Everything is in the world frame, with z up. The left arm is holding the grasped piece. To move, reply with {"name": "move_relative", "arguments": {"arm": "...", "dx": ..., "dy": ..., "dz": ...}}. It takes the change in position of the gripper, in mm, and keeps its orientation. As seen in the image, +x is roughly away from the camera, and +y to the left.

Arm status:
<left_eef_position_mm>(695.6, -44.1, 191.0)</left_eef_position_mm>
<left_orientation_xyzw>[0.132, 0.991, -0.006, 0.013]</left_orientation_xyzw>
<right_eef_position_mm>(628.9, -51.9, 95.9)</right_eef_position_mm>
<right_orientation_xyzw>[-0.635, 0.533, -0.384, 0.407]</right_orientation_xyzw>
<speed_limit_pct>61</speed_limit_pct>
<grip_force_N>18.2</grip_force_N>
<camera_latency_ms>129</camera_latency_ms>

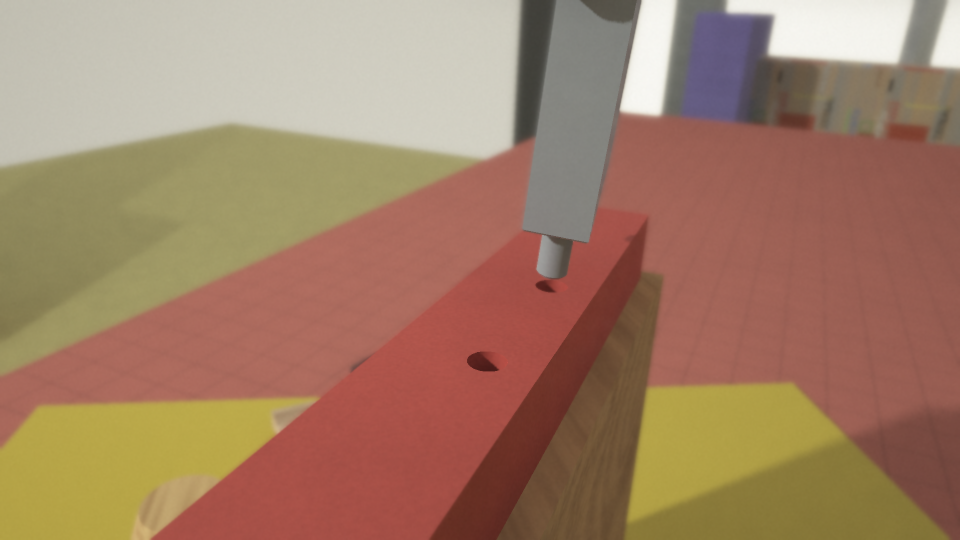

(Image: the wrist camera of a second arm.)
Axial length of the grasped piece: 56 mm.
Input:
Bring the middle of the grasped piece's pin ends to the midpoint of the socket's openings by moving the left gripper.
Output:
{"name": "move_relative", "arguments": {"arm": "left", "dx": -21.5, "dy": 5.7, "dz": -7.4}}
